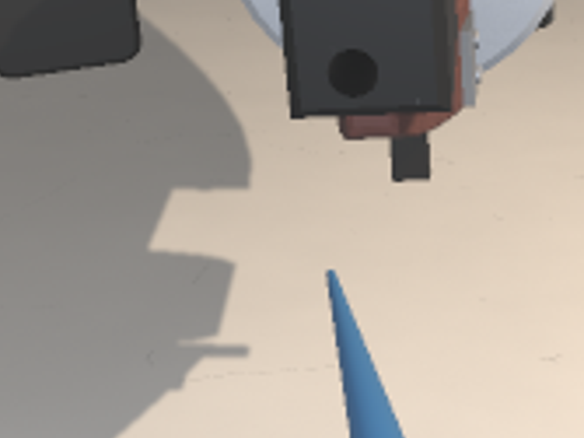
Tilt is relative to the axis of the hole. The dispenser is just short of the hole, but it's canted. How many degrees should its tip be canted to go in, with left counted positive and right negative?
-11°

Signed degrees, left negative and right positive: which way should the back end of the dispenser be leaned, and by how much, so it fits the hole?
-11°

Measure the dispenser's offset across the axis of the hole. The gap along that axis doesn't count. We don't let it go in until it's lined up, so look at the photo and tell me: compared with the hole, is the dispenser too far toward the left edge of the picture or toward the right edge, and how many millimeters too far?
Toward the right edge, 4 mm

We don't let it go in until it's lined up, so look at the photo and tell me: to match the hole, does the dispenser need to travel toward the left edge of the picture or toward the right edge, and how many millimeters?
Toward the left edge, 4 mm

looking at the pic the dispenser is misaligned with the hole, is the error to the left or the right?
to the right

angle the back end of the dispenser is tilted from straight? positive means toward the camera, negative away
+7°

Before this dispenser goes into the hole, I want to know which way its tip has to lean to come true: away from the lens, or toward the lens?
Toward the lens

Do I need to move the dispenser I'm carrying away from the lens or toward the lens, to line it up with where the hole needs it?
I need to move it toward the lens.
